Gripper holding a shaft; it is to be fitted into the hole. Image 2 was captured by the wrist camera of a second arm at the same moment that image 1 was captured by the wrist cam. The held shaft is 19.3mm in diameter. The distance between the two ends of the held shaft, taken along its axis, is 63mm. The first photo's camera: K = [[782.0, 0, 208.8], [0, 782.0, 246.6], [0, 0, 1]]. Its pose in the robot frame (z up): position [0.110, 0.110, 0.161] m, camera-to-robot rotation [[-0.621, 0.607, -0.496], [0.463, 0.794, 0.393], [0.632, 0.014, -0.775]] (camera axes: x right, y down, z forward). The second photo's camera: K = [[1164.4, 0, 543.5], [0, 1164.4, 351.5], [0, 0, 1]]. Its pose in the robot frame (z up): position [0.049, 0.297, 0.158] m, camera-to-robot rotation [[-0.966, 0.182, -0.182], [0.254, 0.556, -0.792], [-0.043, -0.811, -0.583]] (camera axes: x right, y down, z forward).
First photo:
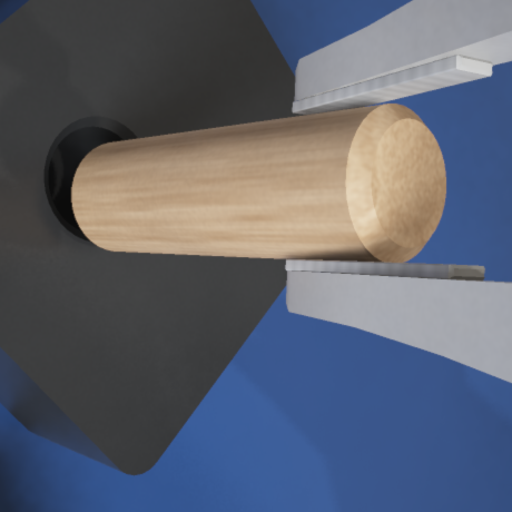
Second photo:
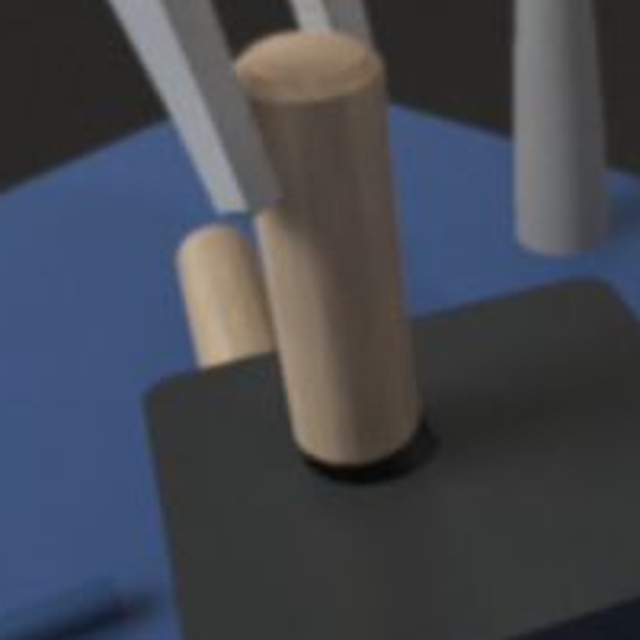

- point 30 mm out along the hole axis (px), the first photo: (204, 169)
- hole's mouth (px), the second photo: (372, 437)
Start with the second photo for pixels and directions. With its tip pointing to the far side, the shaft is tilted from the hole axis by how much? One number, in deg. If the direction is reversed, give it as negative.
2
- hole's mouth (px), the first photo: (101, 179)
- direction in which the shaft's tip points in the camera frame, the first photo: [-0.66, -0.02, 0.75]
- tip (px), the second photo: (358, 431)
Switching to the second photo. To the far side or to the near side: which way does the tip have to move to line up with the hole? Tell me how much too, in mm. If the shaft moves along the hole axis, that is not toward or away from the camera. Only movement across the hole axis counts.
far side, 2.7 mm
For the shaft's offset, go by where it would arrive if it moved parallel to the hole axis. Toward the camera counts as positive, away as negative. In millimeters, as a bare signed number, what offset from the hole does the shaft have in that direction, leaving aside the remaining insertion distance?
2.7
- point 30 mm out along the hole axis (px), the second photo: (345, 281)
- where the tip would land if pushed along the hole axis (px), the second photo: (361, 450)
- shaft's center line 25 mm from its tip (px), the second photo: (339, 300)
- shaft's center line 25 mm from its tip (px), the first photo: (203, 193)
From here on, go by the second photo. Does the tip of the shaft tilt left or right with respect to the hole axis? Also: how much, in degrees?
left, 1°
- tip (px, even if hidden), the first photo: (112, 197)
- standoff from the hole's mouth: 4.0 mm
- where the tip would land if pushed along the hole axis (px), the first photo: (100, 198)
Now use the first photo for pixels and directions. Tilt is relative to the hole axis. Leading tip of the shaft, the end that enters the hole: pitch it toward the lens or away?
Away
